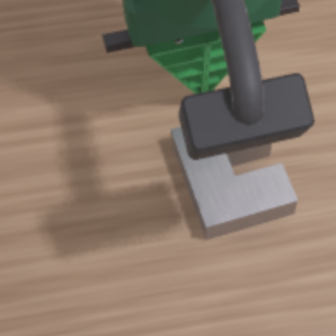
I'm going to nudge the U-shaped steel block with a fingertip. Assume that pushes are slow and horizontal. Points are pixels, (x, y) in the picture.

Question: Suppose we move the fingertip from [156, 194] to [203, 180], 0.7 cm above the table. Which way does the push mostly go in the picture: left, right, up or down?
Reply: right

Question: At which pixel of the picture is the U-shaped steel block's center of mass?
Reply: [229, 172]

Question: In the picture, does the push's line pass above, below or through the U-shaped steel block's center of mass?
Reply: Through it

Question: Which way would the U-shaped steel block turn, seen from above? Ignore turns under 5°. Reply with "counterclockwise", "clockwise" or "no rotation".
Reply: no rotation
